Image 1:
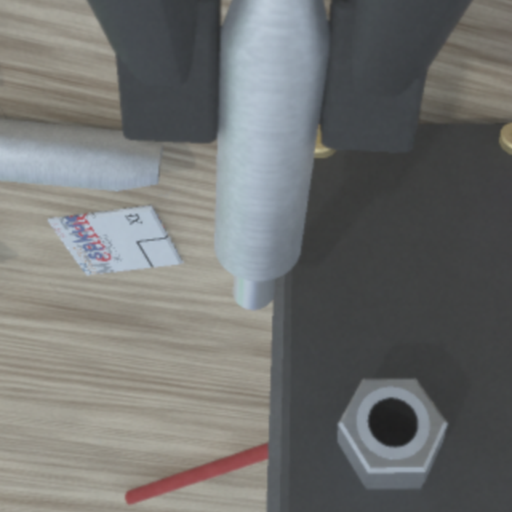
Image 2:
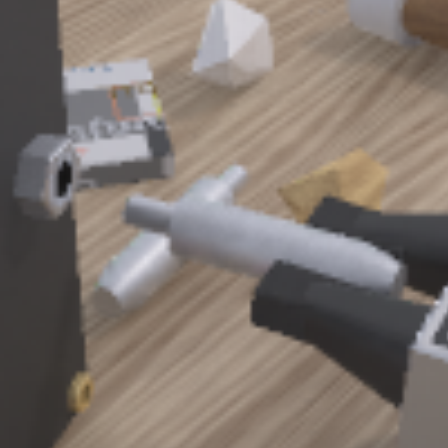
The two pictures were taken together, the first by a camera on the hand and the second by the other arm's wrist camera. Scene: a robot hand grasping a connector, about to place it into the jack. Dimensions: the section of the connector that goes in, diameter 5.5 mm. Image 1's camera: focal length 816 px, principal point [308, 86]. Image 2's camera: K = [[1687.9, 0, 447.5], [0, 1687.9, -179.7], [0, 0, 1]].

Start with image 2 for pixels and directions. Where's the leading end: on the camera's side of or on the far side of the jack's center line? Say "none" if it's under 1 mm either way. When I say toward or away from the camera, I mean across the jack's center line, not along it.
Far side
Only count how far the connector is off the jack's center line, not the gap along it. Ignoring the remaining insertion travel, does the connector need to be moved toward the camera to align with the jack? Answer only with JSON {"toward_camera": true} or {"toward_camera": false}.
{"toward_camera": true}
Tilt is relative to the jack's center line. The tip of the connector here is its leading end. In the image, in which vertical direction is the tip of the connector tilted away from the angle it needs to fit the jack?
Up
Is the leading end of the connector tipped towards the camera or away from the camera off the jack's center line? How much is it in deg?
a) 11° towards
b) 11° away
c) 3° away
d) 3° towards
c
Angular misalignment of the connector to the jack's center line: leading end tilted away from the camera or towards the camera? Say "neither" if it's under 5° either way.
neither
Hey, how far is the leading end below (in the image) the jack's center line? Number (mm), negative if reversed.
3
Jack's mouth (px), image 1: [393, 422]
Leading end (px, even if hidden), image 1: [253, 295]
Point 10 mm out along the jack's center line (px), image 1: [398, 384]
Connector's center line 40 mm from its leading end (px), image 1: [273, 69]
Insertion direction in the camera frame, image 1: [0.01, 0.71, 0.70]
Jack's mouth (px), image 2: [63, 179]
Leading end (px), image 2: [127, 208]
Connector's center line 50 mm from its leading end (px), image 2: [388, 283]
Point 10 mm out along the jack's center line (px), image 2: [119, 187]
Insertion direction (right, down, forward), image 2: [-0.97, -0.09, 0.23]
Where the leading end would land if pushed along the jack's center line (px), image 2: [115, 206]
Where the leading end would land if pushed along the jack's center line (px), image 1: [254, 304]
